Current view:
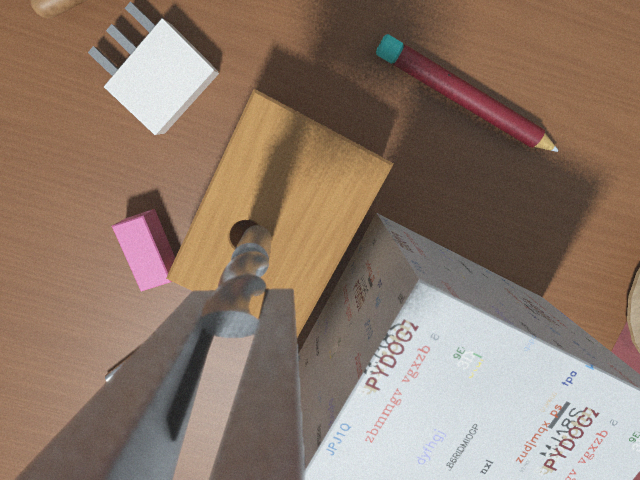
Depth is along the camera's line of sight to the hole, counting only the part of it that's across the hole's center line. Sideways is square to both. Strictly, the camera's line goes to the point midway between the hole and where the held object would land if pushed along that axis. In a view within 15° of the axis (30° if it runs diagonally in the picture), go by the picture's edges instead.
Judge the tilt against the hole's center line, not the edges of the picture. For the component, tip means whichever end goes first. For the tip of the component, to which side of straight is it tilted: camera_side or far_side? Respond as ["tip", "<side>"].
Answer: ["tip", "far_side"]
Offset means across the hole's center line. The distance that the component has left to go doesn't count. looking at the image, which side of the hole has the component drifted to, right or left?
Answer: right
